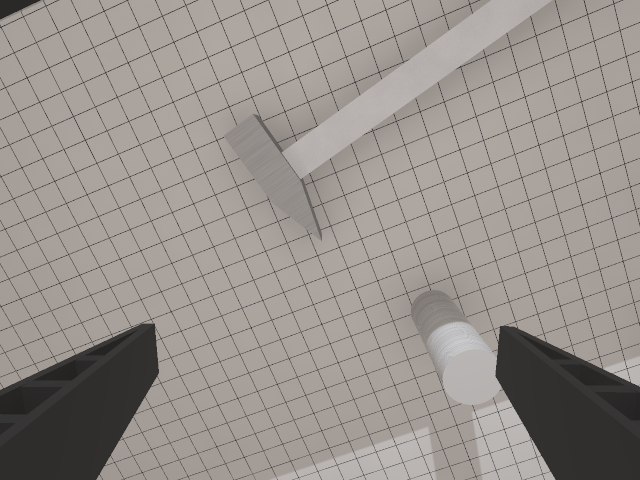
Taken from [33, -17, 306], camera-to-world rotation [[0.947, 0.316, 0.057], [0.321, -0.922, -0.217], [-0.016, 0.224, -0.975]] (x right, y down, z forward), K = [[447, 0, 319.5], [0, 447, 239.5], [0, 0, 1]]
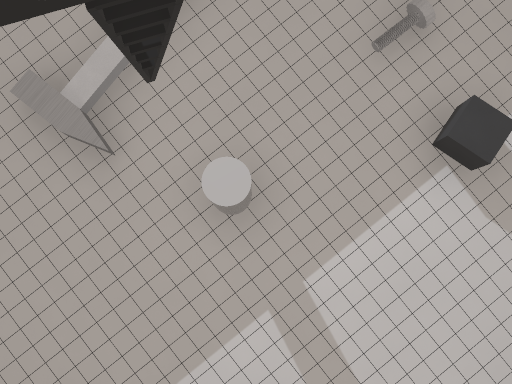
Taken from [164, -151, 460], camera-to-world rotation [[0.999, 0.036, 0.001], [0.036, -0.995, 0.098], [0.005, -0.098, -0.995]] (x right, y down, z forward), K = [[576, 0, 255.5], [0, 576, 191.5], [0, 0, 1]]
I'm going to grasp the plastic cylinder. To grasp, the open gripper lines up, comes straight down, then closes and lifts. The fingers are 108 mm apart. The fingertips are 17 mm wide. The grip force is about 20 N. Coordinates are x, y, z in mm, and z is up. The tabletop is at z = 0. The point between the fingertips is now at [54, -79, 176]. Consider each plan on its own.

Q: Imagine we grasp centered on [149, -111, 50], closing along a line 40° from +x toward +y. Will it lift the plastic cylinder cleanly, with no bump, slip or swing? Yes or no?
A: Yes

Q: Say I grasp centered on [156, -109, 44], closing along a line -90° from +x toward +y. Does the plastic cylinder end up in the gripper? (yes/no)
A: yes

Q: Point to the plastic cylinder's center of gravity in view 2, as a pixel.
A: [229, 188]

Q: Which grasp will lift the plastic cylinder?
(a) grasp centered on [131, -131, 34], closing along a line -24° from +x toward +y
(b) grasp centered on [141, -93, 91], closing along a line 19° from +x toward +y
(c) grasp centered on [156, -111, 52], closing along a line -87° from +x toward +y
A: (c)

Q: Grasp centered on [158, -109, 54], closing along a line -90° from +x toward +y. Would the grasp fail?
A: No.

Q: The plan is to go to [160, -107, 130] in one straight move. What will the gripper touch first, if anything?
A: Nothing

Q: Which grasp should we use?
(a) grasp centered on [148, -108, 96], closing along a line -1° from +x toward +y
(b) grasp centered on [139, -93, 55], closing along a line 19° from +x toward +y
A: (b)

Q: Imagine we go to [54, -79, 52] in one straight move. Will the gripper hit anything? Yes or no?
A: No

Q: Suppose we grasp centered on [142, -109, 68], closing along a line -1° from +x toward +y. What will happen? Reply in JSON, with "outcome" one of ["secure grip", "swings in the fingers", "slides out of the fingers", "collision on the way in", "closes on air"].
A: {"outcome": "secure grip"}
